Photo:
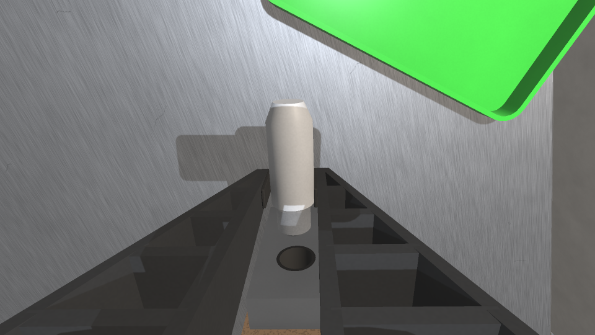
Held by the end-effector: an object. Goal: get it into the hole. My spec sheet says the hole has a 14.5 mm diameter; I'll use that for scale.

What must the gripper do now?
It's lined up and straight, so slide it straight in.
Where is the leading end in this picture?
[294, 229]
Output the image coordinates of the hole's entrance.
[296, 257]
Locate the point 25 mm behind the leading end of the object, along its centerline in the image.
[291, 175]
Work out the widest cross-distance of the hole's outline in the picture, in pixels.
33
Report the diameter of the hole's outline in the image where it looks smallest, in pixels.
21
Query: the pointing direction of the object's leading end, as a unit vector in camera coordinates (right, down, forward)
[0.03, 0.93, 0.36]
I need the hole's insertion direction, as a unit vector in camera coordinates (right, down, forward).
[0.03, 0.93, 0.36]
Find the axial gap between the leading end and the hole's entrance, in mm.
14
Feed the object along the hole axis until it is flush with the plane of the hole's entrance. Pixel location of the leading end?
[296, 257]
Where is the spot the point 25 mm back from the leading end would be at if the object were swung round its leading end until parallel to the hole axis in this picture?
[291, 175]
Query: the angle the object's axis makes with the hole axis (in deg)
0
